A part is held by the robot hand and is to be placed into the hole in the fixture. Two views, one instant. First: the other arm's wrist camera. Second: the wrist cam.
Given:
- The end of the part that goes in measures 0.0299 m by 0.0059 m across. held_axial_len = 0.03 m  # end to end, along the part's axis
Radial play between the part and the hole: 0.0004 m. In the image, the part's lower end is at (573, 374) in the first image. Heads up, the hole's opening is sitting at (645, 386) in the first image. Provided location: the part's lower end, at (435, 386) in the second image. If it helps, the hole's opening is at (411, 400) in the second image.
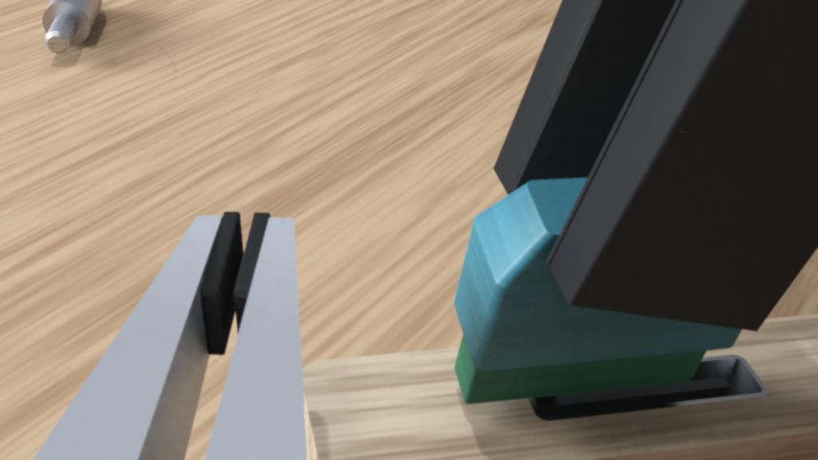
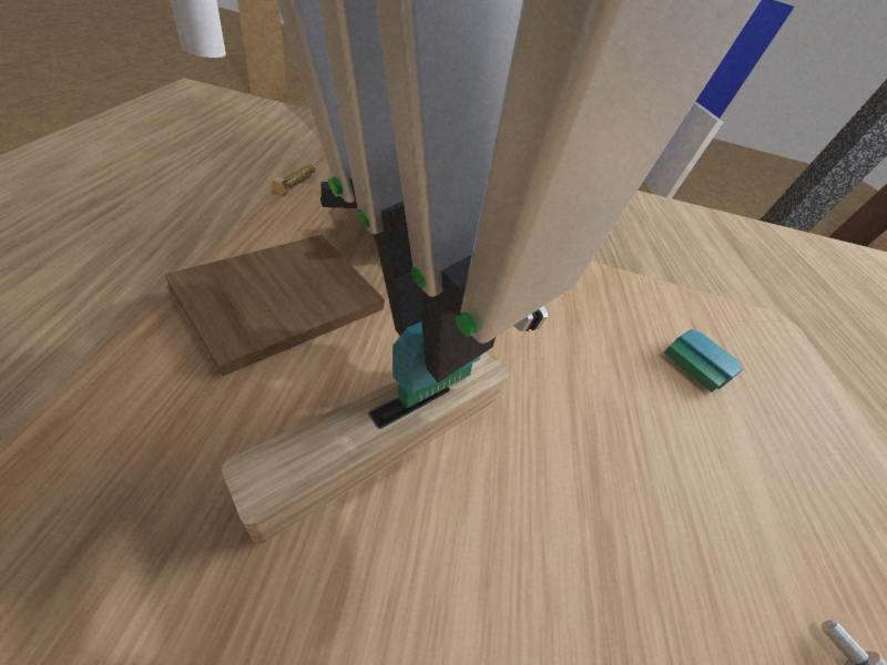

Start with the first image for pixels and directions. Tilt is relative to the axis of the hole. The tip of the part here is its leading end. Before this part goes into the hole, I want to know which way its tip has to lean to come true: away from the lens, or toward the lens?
Toward the lens
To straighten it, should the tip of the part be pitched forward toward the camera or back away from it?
The tip should be pitched forward toward the camera.
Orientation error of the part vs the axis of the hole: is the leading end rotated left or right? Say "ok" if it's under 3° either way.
left
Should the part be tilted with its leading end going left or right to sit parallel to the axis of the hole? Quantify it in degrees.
right, 5°
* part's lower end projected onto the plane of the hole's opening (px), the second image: (434, 390)
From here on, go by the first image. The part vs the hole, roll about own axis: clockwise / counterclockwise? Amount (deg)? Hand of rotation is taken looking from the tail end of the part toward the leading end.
0°
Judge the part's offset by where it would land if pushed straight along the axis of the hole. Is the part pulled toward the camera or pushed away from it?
pulled
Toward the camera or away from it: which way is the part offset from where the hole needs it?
Toward
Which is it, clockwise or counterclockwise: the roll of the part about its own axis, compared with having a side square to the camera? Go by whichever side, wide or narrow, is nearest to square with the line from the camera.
counterclockwise
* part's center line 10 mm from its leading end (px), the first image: (594, 323)
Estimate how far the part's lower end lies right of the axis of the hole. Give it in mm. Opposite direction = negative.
-8.9
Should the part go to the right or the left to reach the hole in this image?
The right
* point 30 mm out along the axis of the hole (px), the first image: (706, 190)
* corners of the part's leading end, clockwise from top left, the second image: (397, 398), (461, 366), (470, 375), (406, 408)
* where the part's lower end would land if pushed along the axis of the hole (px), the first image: (569, 390)
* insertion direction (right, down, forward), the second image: [-0.20, 0.67, 0.71]
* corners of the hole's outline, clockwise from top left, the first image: (525, 380), (739, 358), (764, 392), (542, 417)
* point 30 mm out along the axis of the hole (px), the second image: (424, 347)
